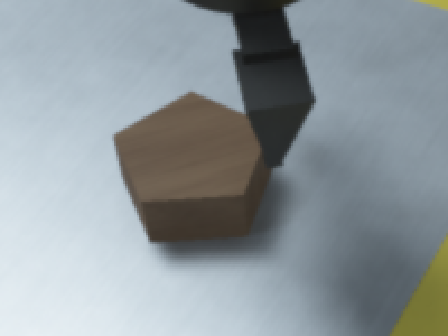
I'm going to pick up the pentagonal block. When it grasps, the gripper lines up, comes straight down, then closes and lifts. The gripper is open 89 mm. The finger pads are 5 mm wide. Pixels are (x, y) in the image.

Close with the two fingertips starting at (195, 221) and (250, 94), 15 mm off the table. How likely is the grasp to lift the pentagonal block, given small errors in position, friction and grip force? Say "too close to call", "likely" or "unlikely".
too close to call
